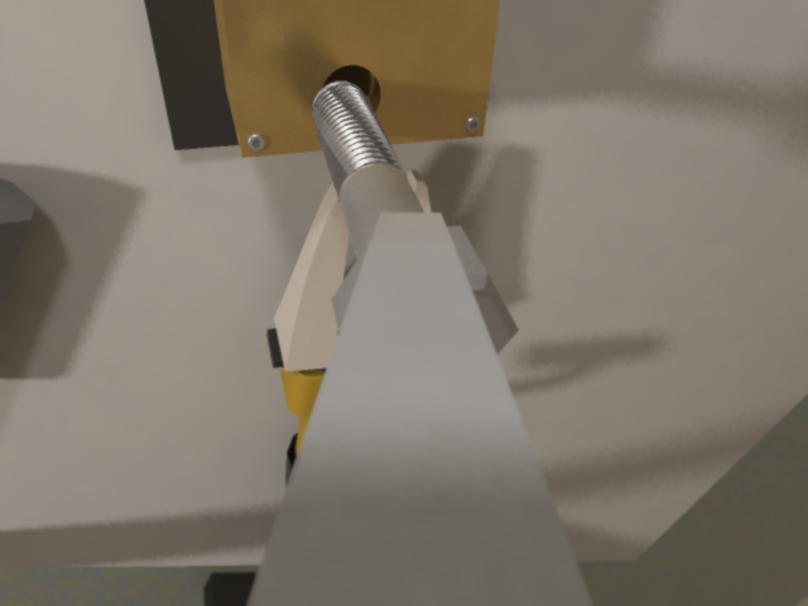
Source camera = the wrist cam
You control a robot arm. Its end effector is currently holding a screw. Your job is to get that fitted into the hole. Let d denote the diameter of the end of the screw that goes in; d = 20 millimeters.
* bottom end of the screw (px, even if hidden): x=340, y=108
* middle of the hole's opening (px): x=351, y=96
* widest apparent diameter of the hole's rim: 62 px
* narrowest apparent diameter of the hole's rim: 59 px
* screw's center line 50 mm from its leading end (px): x=368, y=179
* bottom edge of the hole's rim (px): x=352, y=126
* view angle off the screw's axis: 24 degrees
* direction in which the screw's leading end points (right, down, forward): [-0.24, -0.63, 0.74]
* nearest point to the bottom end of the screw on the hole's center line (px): x=354, y=101
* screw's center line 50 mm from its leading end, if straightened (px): x=379, y=173
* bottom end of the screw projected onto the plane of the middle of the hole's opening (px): x=337, y=103
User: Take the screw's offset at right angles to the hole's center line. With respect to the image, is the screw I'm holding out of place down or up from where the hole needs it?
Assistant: down
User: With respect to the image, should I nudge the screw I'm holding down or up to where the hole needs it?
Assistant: up
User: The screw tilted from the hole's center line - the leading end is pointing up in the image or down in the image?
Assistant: up
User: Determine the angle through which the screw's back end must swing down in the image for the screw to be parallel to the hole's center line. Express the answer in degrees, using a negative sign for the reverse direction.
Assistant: -2
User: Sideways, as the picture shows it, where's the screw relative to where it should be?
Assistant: Too far left
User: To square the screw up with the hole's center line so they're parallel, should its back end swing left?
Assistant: no
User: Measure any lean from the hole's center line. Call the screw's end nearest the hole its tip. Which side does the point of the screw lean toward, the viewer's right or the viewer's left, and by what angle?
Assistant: The viewer's right, 4°
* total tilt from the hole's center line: 4 degrees
